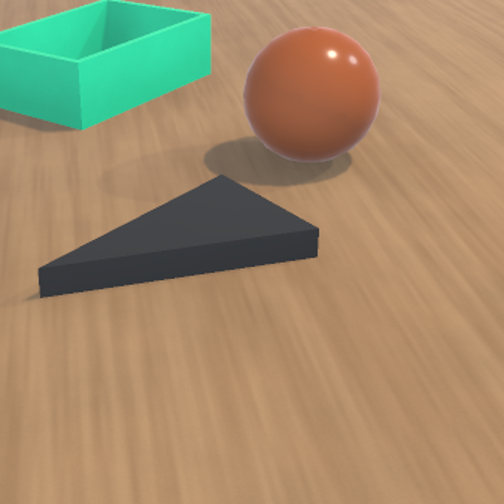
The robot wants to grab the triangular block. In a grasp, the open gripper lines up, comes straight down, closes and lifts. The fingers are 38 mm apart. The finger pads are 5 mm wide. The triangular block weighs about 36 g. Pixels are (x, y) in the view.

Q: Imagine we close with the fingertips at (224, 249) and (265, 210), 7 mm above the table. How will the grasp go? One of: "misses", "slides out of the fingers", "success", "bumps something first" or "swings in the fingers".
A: bumps something first
